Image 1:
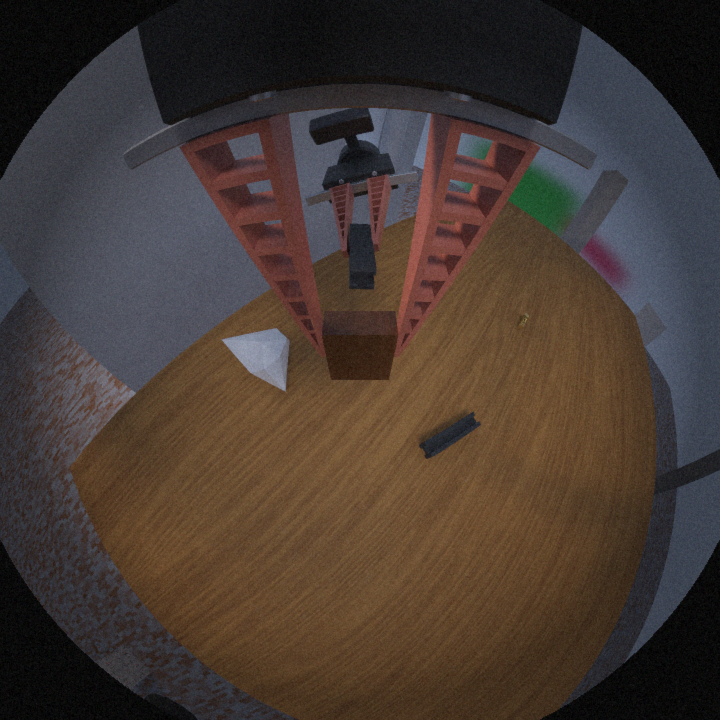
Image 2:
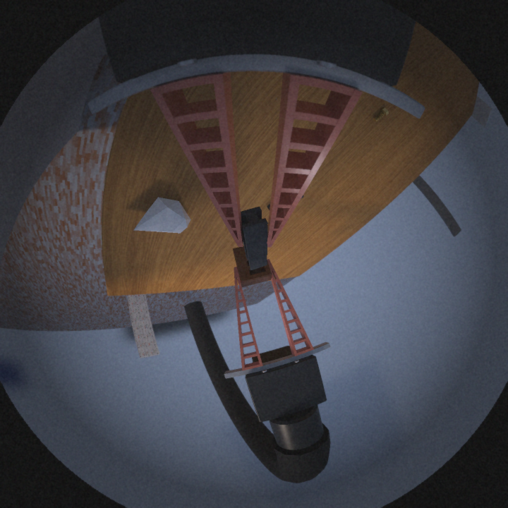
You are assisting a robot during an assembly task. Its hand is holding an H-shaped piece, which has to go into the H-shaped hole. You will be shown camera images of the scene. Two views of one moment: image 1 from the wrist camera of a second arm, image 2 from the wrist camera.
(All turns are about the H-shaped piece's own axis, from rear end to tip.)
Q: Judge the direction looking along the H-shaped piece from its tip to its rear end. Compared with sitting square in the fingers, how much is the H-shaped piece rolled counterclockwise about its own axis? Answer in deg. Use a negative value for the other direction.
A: -19
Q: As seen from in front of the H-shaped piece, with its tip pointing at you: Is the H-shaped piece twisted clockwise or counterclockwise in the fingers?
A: clockwise
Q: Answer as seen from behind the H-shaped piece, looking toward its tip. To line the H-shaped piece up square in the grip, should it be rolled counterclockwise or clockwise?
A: clockwise
